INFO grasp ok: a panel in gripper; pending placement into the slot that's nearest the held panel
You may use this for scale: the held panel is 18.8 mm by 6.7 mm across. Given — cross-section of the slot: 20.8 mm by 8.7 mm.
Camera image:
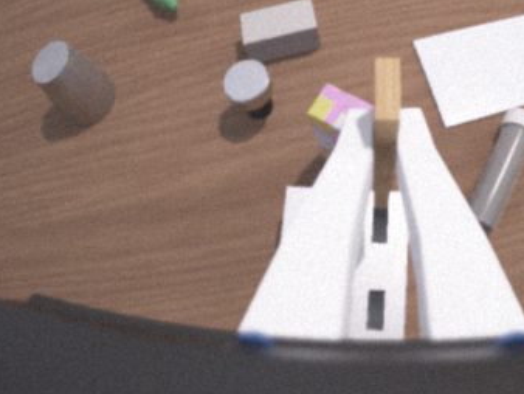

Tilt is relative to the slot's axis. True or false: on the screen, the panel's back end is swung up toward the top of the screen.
True
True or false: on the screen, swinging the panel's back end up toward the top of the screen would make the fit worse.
True
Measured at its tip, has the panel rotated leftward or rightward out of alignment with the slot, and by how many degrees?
Leftward, 2°
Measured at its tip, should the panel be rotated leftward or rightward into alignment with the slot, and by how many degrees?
Rightward, 2°
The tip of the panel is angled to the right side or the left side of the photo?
It is angled to the left side.
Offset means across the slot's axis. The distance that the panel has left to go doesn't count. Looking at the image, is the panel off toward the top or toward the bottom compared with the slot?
It's off toward the top of the image.
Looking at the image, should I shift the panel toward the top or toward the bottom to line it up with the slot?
Shift it toward the bottom of the image.
